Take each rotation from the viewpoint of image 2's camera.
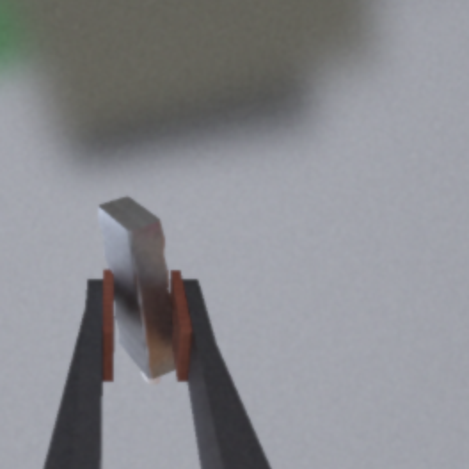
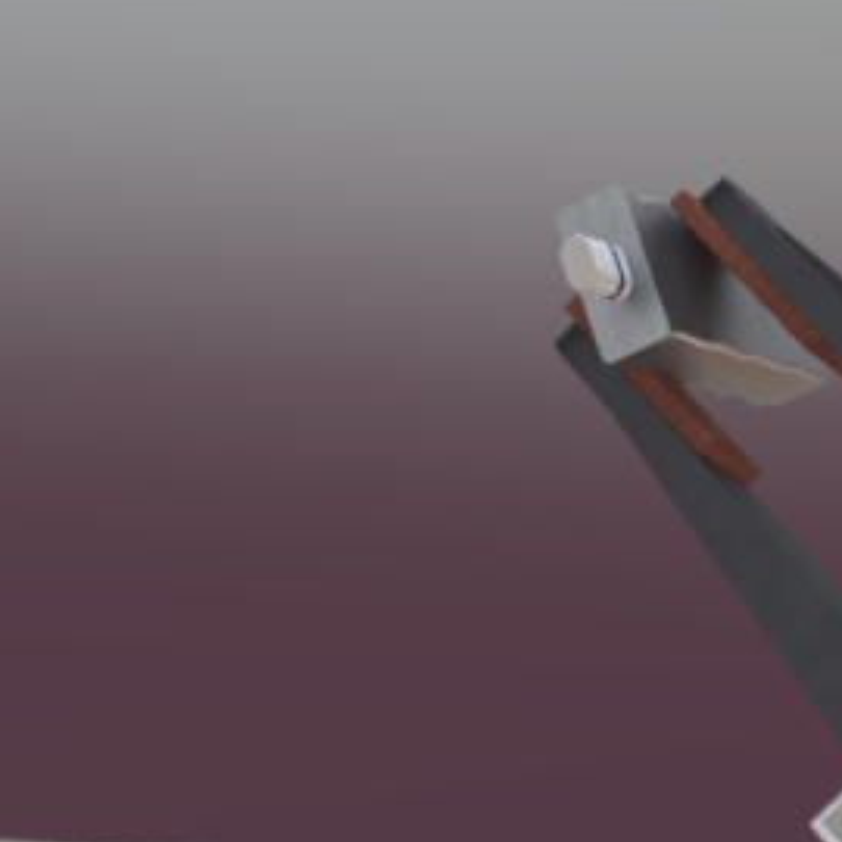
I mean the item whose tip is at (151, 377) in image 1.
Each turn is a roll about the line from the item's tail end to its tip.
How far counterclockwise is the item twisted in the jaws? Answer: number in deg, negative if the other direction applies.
-24
